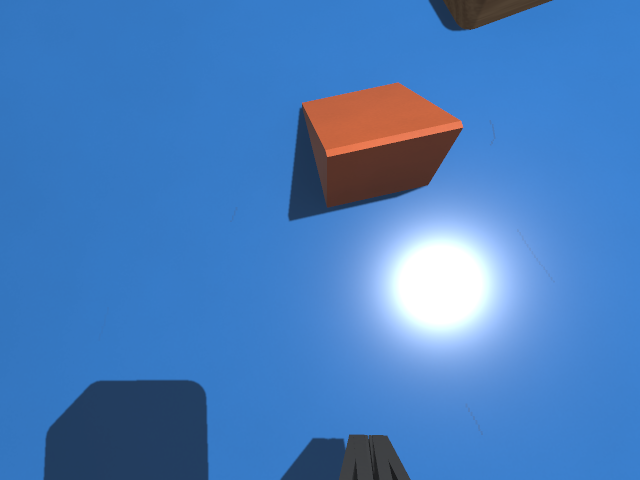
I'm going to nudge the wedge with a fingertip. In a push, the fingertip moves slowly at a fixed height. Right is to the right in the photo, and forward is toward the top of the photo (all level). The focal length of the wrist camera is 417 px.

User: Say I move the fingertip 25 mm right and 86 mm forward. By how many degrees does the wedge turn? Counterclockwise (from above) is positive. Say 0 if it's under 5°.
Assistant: 26

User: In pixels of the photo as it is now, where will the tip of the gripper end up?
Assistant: (444, 118)

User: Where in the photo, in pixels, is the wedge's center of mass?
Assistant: (371, 140)

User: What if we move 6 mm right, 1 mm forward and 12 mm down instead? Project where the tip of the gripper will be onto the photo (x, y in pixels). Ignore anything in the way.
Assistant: (385, 429)
